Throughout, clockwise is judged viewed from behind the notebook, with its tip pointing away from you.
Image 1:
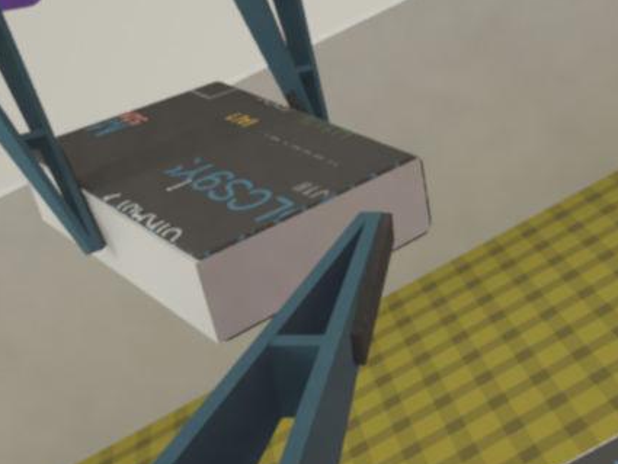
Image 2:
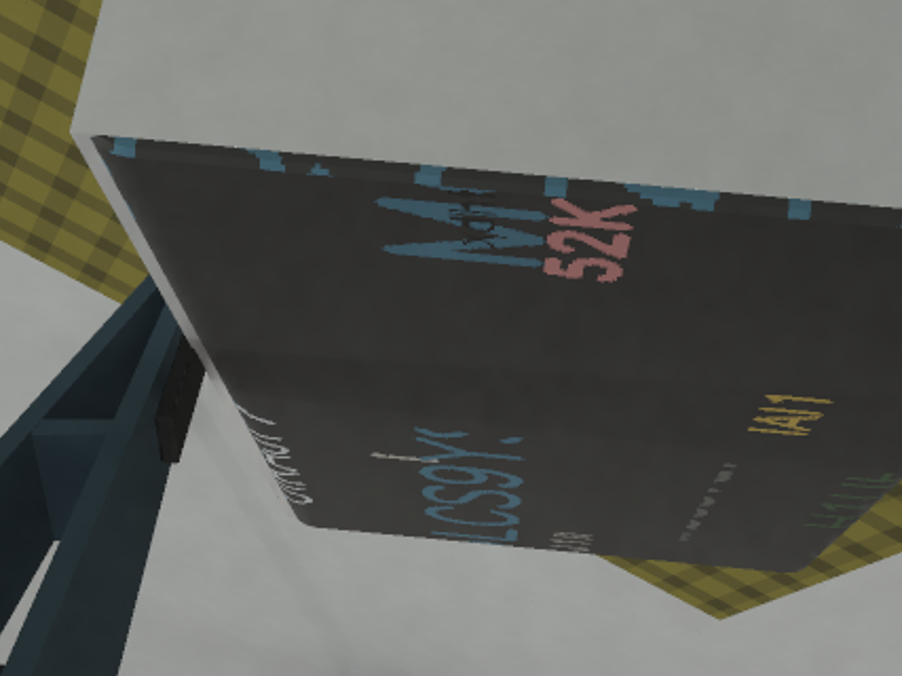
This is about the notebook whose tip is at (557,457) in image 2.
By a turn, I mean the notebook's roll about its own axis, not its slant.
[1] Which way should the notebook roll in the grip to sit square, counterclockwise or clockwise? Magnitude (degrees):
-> counterclockwise, 6°
